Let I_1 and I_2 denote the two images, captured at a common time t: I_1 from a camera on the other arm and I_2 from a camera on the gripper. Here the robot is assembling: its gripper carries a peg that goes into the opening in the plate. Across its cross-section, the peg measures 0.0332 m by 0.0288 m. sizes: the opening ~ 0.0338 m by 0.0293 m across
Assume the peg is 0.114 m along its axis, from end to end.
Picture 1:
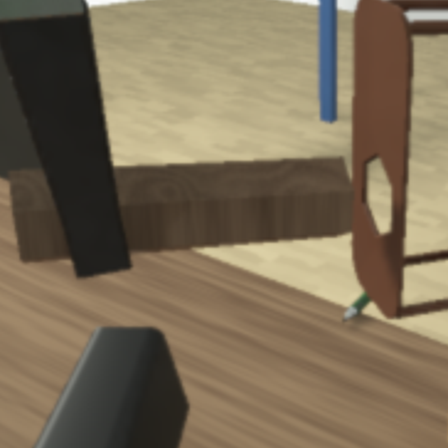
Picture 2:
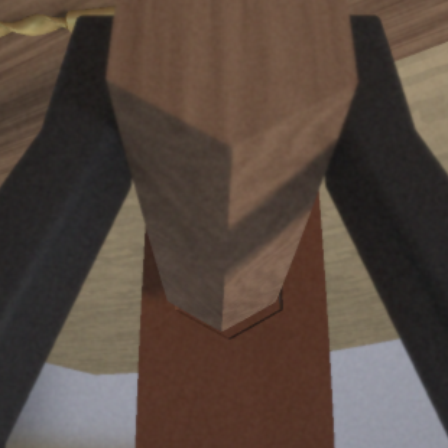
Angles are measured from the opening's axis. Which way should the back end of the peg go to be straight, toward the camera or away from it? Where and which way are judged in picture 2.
Away from the camera, by 2°.
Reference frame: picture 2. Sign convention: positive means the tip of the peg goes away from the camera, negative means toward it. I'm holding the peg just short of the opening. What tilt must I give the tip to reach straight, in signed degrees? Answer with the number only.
-2
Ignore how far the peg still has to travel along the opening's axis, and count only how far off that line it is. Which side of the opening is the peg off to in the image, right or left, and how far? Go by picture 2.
Left, 2.0 mm
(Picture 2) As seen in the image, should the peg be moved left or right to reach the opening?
Right
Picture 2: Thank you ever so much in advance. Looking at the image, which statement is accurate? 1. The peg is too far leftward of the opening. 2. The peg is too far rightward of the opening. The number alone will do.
1
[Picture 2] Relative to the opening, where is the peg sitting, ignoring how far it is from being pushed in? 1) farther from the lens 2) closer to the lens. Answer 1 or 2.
2
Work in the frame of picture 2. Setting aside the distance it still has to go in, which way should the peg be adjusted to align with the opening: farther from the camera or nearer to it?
Farther
